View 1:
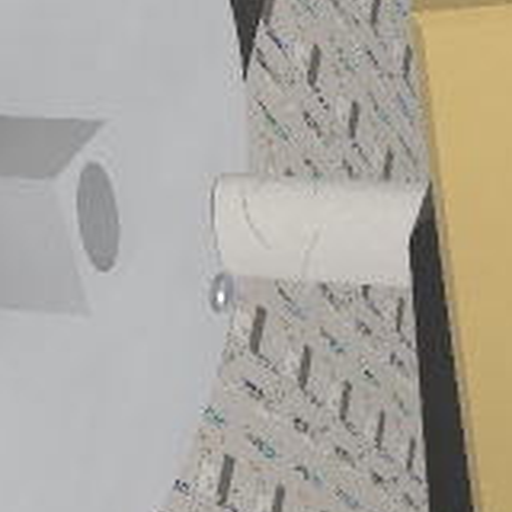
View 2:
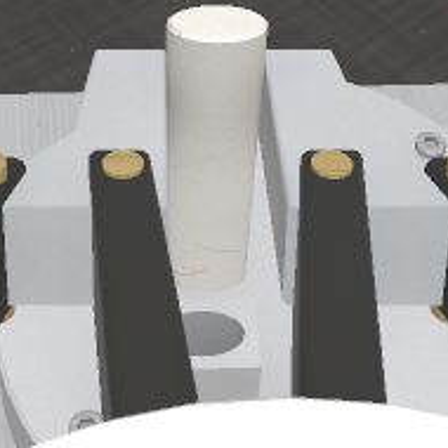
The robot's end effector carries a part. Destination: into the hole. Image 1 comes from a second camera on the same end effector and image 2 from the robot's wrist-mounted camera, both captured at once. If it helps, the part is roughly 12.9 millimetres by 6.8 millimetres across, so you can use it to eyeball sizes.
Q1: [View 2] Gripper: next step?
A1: Roll the part 2.1 degrees counterclockwise, as seen from its rear end. Then push it straight in.
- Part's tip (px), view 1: x=225, y=223
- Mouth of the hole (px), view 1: x=98, y=217
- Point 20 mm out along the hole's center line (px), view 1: x=260, y=227
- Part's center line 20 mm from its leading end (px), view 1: x=394, y=234
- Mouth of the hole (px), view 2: x=201, y=333
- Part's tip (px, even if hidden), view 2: x=204, y=275
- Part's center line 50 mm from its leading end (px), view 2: x=216, y=44
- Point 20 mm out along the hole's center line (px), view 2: x=205, y=259
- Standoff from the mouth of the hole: 15.6 mm
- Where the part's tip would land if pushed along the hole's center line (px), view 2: x=201, y=332
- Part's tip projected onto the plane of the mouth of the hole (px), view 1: x=99, y=216
